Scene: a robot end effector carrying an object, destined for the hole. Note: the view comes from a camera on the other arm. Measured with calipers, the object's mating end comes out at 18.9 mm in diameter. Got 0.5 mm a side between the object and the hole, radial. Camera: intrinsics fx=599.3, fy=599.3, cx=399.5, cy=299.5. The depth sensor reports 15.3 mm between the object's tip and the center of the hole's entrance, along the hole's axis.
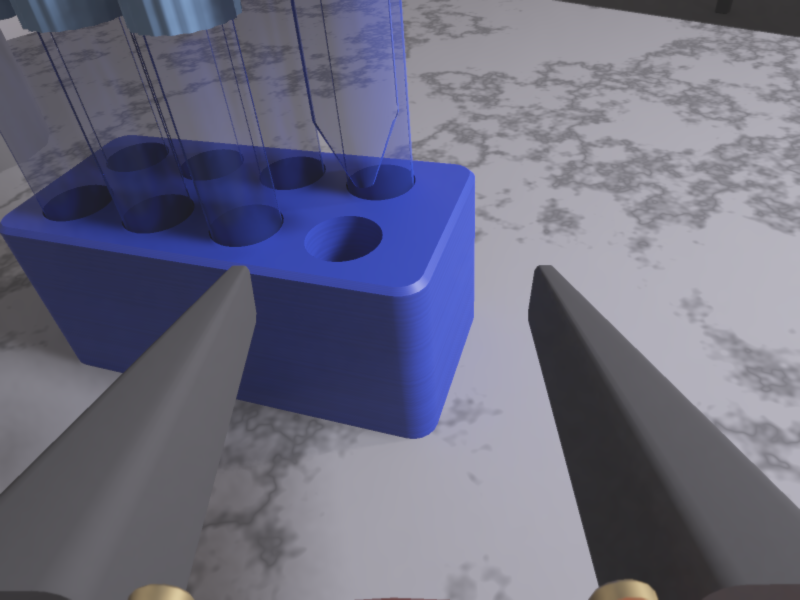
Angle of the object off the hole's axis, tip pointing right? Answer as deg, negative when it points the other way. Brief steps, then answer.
Tip at [364, 182]
30 mm back along its center line: [347, 52]
If it were straight, that would be at [347, 52]
The difference has a component of 0.0 px left
At about 4.95 px/mm, that's 0.0 / 4.95 = 0.0 mm
Its top leans asin(0.0 / 30) = 0° that way
Answer: 0

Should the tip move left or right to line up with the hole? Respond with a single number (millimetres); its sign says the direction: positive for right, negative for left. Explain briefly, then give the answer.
Tip at [364, 182], hole at [343, 237]
Gap along the axis ≈ 15.3 mm
Pushed straight in, it lands at [371, 236]
Its miss has a component of 27.7 px right
Scale that way ≈ 3.97 px/mm
Offset = 27.7 / 3.97 = 7.0 mm
Answer: -7.0

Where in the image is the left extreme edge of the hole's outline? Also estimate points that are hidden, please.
[304, 243]

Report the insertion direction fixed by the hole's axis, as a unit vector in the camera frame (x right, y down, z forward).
[0.08, 0.75, 0.66]

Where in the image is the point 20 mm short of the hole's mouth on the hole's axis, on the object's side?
[331, 166]

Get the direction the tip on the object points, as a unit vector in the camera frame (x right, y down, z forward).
[0.08, 0.75, 0.66]
